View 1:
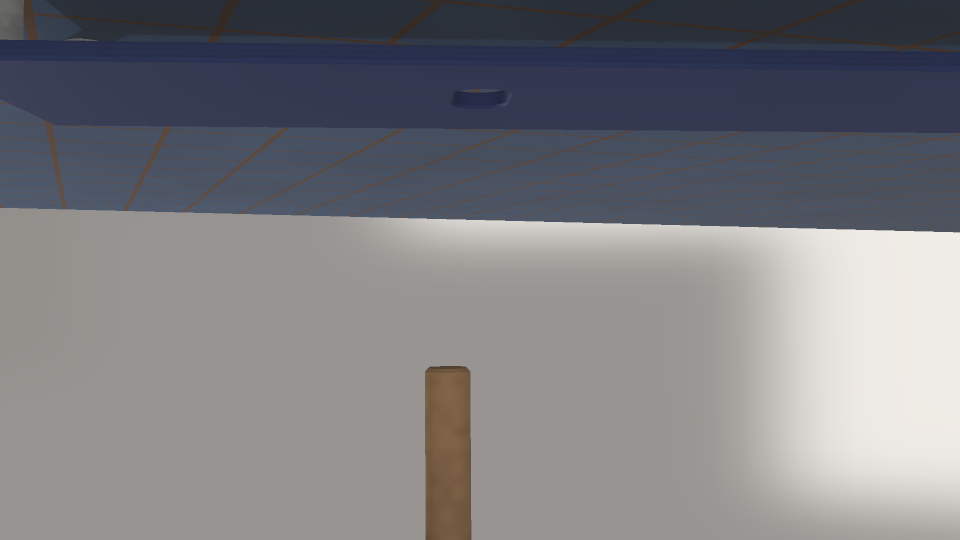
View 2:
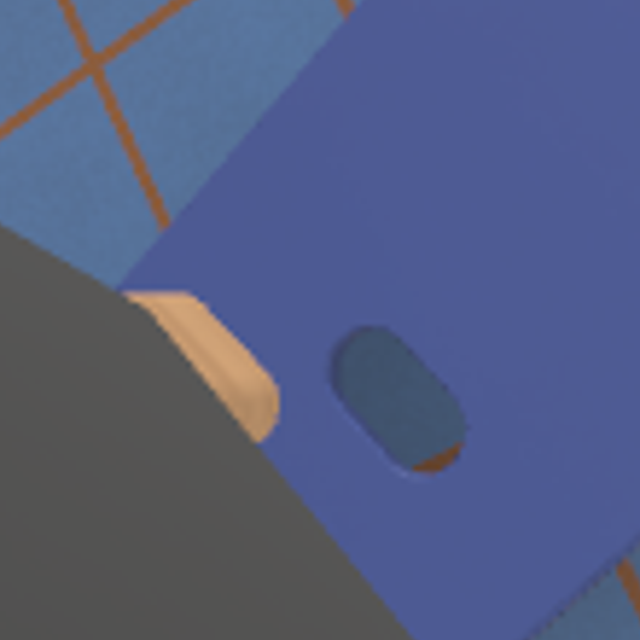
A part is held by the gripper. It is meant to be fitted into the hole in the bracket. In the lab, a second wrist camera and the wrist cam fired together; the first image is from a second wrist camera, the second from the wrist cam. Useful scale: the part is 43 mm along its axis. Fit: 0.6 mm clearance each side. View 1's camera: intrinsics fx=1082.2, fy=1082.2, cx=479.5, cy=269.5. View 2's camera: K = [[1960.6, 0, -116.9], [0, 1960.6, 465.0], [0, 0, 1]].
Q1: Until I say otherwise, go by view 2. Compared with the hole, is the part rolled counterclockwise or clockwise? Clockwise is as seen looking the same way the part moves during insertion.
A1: Counterclockwise

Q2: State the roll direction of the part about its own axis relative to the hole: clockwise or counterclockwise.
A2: Counterclockwise

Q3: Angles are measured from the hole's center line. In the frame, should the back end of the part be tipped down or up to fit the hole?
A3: up

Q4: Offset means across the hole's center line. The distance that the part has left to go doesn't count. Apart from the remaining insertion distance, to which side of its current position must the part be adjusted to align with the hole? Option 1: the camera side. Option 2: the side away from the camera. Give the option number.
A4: 2
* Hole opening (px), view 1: (480, 99)
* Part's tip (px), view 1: (447, 367)
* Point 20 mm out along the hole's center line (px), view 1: (480, 280)
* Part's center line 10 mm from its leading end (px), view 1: (448, 459)
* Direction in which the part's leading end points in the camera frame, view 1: [-0.01, -1.00, 0.06]
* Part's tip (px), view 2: (210, 369)
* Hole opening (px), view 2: (393, 401)
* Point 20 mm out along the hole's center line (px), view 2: (251, 410)
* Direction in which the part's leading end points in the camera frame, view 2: [0.61, -0.08, 0.79]
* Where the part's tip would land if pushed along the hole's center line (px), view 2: (429, 363)
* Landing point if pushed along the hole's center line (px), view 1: (447, 99)

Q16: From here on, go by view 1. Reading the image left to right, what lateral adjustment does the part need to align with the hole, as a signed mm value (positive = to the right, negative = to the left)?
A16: +4 mm

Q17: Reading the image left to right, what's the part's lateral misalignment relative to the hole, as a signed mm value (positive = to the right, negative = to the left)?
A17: -4 mm
